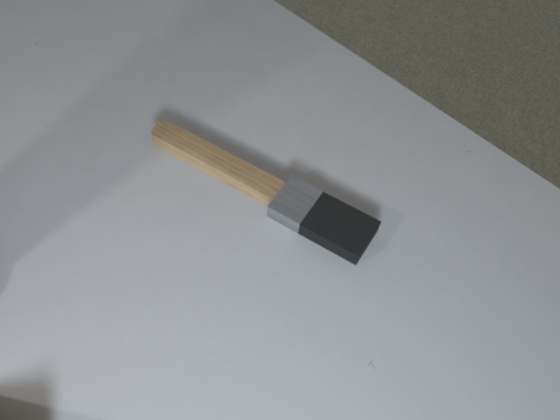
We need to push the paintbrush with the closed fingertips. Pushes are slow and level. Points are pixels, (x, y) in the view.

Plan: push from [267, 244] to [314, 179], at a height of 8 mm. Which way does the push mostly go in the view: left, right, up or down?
up

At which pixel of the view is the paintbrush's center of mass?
[269, 190]

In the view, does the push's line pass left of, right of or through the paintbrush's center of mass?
Right of it

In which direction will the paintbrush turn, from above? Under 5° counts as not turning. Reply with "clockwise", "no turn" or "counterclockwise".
counterclockwise
